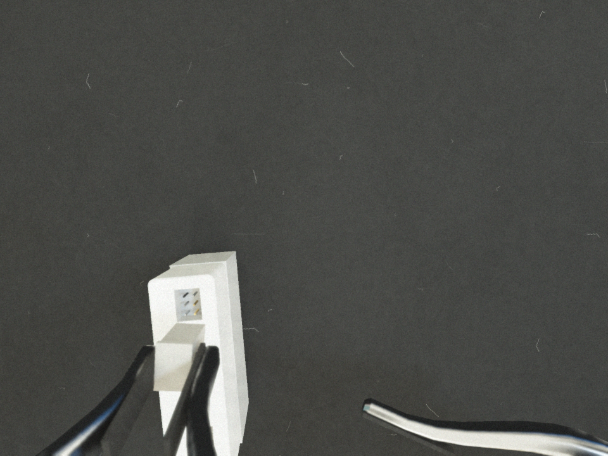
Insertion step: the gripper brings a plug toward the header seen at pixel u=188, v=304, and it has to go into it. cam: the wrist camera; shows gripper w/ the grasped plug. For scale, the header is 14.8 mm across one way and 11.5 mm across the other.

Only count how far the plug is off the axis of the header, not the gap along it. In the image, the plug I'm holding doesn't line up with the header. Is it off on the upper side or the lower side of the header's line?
lower
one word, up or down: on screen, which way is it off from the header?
down
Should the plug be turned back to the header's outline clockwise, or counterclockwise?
counterclockwise
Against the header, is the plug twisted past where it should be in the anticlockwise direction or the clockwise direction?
clockwise
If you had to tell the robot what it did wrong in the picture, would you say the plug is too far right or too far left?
I'd say it's too far right.
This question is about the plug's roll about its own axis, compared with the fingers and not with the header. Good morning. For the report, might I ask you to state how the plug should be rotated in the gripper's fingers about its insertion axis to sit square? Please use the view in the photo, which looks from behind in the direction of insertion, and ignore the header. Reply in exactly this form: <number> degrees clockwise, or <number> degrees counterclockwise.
3 degrees counterclockwise
